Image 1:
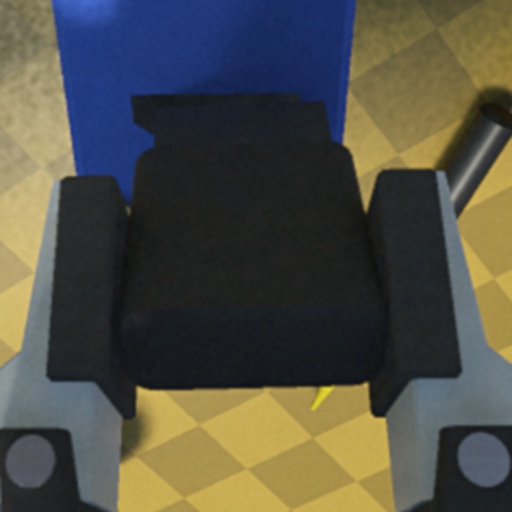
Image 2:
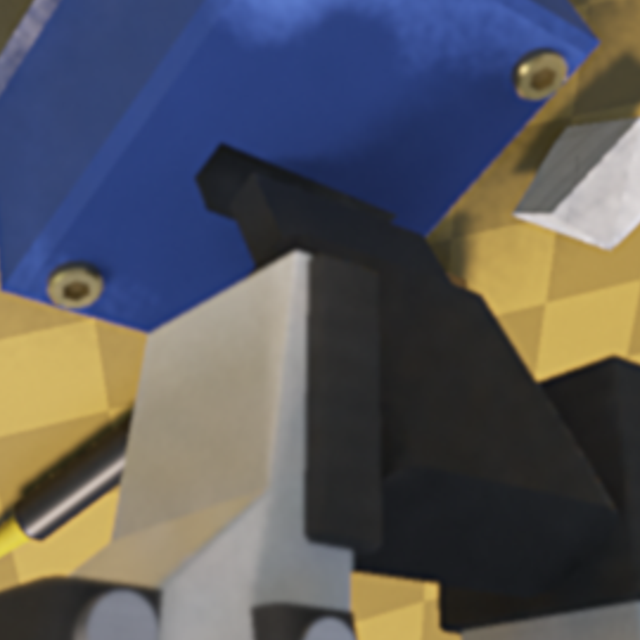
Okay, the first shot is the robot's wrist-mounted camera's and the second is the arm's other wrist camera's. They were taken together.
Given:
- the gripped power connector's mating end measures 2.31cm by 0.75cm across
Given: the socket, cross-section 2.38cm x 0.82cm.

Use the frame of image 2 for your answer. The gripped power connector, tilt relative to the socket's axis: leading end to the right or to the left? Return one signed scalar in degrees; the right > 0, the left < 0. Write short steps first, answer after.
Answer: Leading end at (322, 230)
30 mm back along its center line: (428, 438)
If it were straight, that would be at (410, 453)
The difference has a component of 22.2 px to the right
At about 11.32 px/mm, that's 22.2 / 11.32 = 2.0 mm
Its tail end leans asin(2.0 / 30) = 4° that way, so its leading end points to the left
Answer: -4
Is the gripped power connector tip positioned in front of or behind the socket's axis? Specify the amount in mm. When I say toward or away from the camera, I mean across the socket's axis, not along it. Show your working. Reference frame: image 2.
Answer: Image 2: leading end at (322, 230), socket at (291, 207)
Image 1: leading end at (240, 125), socket at (215, 116)
Let g be the gap along the axis, d the offset away from image 2's camera, and s the offset to the right in image 2
s ≈ 2.2 mm
In image 2 it looks 3.4 mm out along the axis: 0.69 g + 0.72 d - 0.01 s = 3.4
In image 1 it looks 3.5 mm across the axis (right is positive): 0.8 d + 0.61 s = 3.5
Solving: g = 2.1 mm, d = 2.7 mm
Answer: behind, 2.7 mm
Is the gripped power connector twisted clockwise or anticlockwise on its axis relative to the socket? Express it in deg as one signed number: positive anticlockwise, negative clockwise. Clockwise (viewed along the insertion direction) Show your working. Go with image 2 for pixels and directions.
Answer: Across its leading end, its midline runs from (303, 256) to (341, 203)
Matched to the socket, that would run from (302, 255) to (342, 203)
So it's rolled about 2° anticlockwise
Answer: 2
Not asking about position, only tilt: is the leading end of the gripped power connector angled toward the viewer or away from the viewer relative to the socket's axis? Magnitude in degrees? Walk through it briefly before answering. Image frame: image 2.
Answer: If it were straight, the gripped power connector would be seen about 45° from end-on
It's seen about 43° from end-on
Its tail end leans 45 - 43 = 2° toward the viewer, so its leading end points away from the viewer
Answer: away, 2 deg
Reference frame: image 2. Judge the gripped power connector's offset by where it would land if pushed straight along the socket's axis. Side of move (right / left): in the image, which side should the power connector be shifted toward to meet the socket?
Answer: Left
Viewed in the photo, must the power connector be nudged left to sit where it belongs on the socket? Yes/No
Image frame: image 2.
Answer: Yes
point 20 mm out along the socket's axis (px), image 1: (215, 215)
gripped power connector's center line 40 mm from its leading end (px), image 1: (252, 342)
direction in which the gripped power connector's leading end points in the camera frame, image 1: [0.02, -0.54, 0.84]
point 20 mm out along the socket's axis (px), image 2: (343, 345)
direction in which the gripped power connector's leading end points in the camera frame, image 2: [-0.32, -0.60, 0.73]
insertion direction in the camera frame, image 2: [-0.27, -0.65, 0.71]
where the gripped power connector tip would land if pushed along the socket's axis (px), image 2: (317, 217)
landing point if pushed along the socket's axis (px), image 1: (240, 116)
